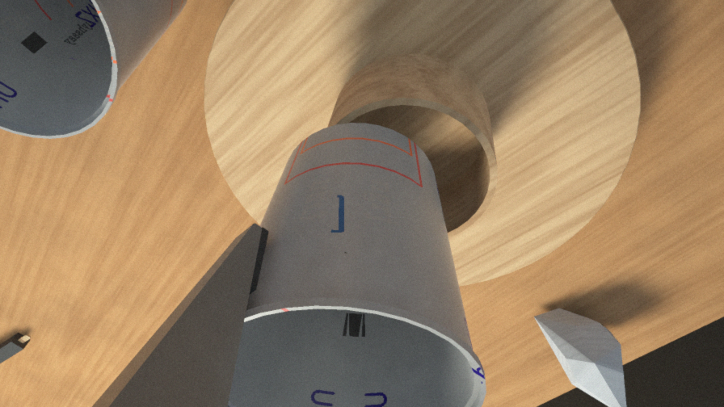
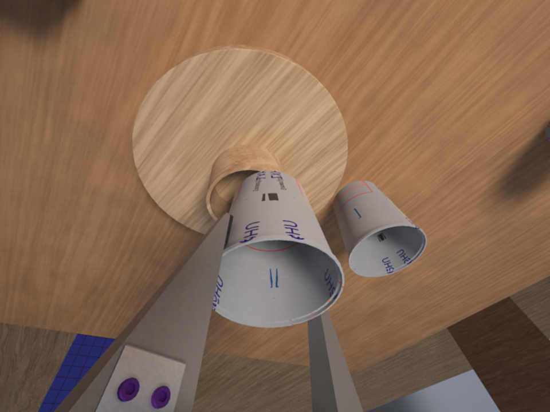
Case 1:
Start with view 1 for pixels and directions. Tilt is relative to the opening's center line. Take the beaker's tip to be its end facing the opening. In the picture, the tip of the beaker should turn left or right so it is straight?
right
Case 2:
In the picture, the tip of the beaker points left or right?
left
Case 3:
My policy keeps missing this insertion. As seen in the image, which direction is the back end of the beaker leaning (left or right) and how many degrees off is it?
Right, 4 degrees
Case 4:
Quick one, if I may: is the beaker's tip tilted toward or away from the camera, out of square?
Toward
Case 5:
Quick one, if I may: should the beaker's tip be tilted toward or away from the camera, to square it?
Away
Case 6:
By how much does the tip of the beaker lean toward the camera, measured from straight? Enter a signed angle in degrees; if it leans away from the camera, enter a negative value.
3°
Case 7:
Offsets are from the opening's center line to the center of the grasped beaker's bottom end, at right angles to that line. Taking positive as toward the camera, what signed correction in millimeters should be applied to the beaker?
+3.5 mm
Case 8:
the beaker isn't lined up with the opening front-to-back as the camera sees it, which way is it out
back, away from the camera
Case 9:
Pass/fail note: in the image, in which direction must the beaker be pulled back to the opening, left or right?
Right
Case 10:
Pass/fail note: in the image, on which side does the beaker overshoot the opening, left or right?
Left
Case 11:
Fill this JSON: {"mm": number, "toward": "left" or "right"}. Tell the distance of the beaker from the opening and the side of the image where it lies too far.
{"mm": 15.5, "toward": "left"}
